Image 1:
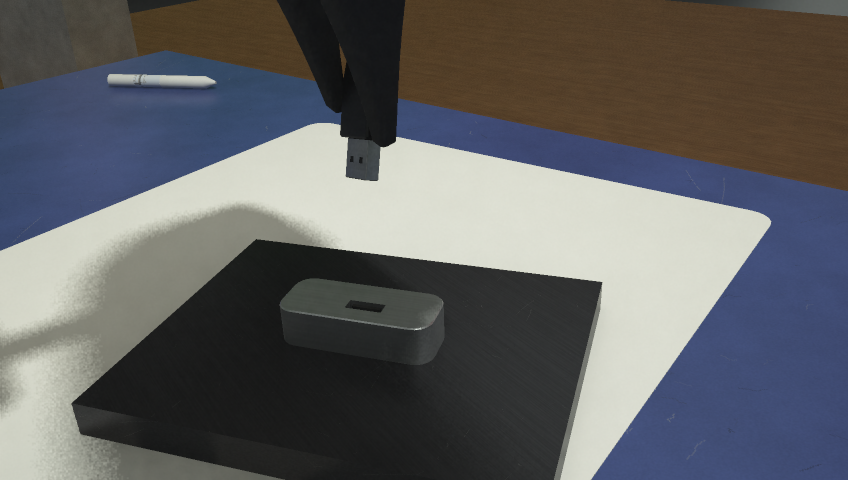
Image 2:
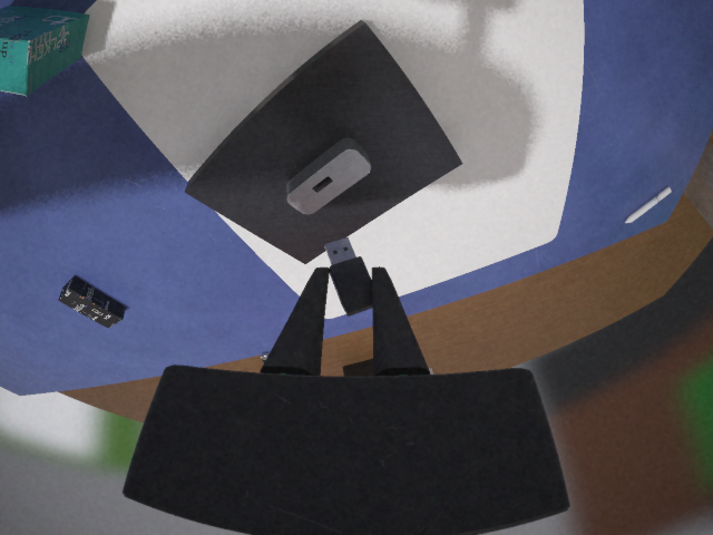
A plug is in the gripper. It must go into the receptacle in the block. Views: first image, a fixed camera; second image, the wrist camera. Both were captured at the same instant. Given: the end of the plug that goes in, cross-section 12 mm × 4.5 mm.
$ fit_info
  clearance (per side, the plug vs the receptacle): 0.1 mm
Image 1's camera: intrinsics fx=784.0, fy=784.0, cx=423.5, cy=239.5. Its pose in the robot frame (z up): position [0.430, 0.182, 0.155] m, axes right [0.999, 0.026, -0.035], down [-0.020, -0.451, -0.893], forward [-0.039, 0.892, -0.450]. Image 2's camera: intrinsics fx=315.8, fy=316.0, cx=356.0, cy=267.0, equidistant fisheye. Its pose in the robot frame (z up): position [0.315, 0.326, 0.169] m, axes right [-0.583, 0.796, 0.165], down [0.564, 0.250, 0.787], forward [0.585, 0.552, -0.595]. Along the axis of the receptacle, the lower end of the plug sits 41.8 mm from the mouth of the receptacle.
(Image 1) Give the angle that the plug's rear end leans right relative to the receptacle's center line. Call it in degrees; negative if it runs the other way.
8
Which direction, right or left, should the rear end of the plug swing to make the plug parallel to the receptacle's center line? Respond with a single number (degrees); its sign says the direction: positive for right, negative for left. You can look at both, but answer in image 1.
-8
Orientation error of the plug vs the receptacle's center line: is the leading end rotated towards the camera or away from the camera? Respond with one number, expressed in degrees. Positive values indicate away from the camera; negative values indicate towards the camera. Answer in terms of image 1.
-19
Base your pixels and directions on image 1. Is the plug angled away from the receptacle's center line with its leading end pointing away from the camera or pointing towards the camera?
Towards
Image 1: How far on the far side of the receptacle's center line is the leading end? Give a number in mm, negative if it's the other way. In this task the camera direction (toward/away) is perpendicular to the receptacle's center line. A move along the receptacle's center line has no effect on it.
4.1
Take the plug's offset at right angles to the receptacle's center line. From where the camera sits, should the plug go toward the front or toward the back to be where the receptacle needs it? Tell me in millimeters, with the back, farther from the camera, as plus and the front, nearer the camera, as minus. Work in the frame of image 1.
-4.1 mm
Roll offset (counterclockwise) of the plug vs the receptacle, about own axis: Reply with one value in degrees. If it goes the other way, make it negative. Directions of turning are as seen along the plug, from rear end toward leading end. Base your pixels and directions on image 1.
-37
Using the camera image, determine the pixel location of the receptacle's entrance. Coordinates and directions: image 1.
(365, 306)
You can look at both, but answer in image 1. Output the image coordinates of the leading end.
(361, 179)
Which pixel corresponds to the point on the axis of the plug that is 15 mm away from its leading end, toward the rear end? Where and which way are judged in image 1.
(364, 128)
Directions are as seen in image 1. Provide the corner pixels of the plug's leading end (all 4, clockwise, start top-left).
(345, 177), (357, 177), (378, 181), (365, 180)
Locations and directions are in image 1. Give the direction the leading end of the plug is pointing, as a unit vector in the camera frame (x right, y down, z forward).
[-0.08, 0.99, 0.13]
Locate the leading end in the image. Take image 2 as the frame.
(336, 242)
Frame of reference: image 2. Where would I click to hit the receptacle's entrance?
(322, 184)
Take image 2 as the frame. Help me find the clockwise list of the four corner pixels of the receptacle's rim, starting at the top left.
(311, 188), (327, 176), (333, 180), (317, 192)
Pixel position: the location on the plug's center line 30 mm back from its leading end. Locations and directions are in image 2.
(358, 298)
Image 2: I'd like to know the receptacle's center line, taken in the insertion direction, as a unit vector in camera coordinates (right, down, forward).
[-0.16, -0.79, 0.59]
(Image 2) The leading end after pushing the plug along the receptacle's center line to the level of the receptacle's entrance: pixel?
(327, 189)
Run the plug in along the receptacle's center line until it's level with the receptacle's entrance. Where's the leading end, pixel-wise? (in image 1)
(370, 299)
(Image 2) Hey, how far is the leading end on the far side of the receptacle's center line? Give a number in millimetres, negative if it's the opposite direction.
3.8
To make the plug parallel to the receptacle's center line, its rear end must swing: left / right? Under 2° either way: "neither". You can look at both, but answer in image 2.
Left
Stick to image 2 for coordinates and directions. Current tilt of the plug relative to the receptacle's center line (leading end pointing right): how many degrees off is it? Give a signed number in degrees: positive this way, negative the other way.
-11
